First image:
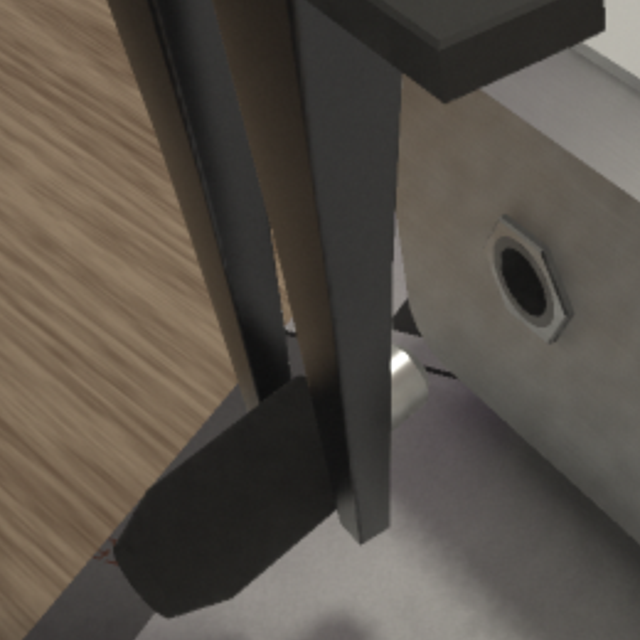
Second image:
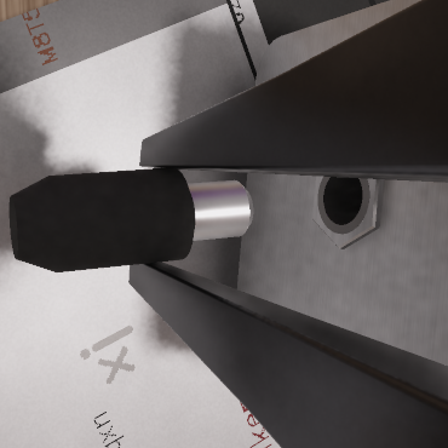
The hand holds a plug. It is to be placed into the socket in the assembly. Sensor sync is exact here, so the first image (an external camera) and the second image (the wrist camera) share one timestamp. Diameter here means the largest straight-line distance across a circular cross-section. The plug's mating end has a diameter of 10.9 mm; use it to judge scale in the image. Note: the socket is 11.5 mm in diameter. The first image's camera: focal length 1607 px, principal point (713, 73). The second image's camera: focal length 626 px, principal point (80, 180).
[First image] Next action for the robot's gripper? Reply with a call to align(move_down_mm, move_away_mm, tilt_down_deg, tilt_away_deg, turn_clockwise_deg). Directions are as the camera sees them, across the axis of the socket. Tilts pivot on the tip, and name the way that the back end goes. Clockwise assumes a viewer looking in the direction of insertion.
align(-2.7, 2.7, -9, 4, 0)
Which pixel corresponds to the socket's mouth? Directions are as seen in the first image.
(523, 282)
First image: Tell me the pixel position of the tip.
(409, 366)
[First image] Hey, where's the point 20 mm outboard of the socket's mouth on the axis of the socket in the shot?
(410, 344)
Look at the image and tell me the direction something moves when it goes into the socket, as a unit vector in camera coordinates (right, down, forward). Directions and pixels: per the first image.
[0.74, -0.37, 0.56]
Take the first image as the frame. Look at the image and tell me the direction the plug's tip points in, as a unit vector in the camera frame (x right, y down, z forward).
[0.62, -0.48, 0.61]
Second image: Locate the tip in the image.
(243, 207)
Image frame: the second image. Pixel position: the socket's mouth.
(342, 196)
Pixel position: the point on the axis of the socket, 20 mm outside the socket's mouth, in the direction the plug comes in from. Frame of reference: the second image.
(256, 188)
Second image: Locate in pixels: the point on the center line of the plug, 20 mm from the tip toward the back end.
(145, 216)
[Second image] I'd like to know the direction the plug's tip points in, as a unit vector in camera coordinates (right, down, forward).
[0.97, -0.07, 0.22]
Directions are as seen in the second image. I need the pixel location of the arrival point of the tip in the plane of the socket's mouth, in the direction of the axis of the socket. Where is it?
(340, 215)
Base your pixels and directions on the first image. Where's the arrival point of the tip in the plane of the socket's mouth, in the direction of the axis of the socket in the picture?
(538, 294)
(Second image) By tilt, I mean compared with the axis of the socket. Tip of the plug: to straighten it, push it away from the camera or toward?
Away
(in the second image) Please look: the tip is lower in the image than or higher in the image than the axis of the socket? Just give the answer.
Lower
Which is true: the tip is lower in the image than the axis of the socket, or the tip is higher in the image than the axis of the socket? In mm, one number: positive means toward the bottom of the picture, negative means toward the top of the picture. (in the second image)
3.8
